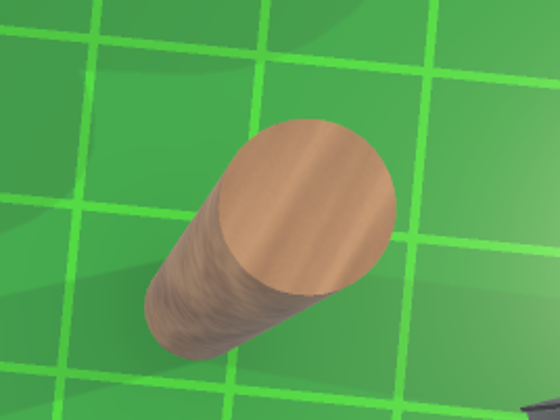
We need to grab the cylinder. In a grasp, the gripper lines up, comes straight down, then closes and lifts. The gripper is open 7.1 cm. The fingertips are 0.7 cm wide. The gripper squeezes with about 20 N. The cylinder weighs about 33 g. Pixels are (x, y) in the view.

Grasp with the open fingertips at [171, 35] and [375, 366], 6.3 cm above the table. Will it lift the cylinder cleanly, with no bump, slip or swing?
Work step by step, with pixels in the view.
Way in: clear.
The fingers overlap it by 4.4 cm from their tips.
Width at the pads: 2.5 cm
Once gripped, the pads press on it about 15° from head-on.
Weight: about 33 g
Center of mass: [239, 269], 1.0 cm horizontally from the middle of where it's gripped
The pads can hold that.
Answer: Yes
